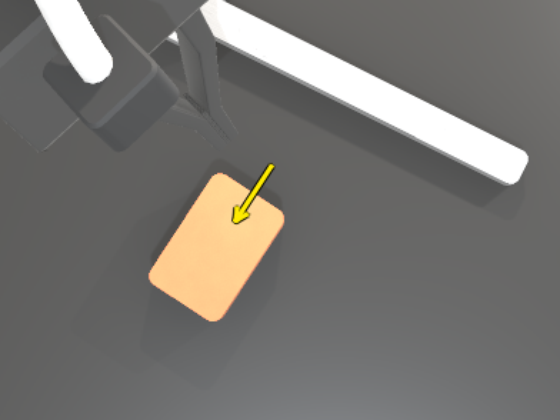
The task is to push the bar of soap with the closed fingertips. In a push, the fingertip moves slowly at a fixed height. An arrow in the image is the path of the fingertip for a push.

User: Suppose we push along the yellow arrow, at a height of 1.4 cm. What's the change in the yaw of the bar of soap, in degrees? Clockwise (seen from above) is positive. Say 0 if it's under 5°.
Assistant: 0
